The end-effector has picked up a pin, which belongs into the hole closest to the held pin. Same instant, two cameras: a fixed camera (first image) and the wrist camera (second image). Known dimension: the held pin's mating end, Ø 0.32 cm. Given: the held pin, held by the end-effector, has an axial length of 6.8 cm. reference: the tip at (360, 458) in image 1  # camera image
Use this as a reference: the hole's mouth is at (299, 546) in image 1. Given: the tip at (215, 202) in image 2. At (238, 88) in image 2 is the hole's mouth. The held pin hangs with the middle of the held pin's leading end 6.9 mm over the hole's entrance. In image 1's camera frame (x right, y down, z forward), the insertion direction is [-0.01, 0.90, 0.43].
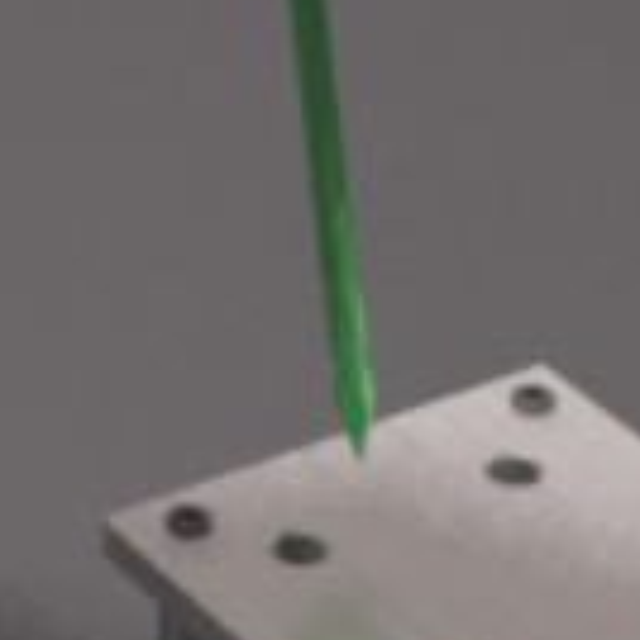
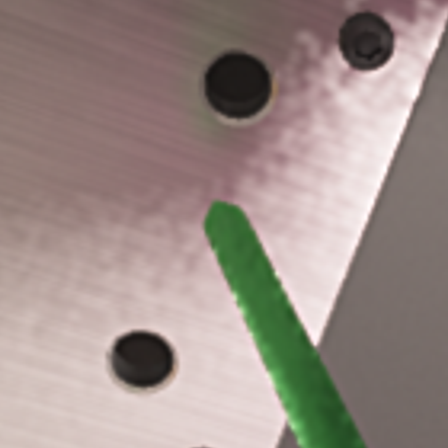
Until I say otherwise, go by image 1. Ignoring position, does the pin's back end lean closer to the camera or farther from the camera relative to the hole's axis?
farther

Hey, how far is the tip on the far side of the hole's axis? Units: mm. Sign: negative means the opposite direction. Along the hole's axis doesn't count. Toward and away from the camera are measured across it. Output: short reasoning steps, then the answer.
Image 1: tip at (360, 458), hole at (299, 546)
Image 2: tip at (215, 202), hole at (238, 88)
Let g be the gap along the axis, d the offset away from image 1's camera, and s the offset to the right in image 1
s ≈ 5.1 mm
In image 1 it looks 8.0 mm out along the axis: 0.82 g + 0.57 d = 8.0
In image 2 it looks 8.0 mm out along the axis: 0.3 g + 0.82 d + 0.48 s = 8.0
Solving: g = 6.8 mm, d = 4.3 mm
Answer: 4.3

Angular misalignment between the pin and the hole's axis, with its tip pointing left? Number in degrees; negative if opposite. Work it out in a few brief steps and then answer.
Tip at (360, 458)
30 mm back along its center line: (326, 161)
If it were straight, that would be at (376, 168)
The difference has a component of 50.3 px left
At about 11.63 px/mm, that's 50.3 / 11.63 = 4.3 mm
Its back end leans asin(4.3 / 30) = 8° that way, so its tip points right
Answer: -8
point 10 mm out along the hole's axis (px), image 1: (303, 452)
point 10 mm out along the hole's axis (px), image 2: (241, 133)
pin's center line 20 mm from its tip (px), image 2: (265, 305)
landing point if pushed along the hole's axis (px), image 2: (214, 169)
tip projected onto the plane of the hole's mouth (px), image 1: (357, 522)
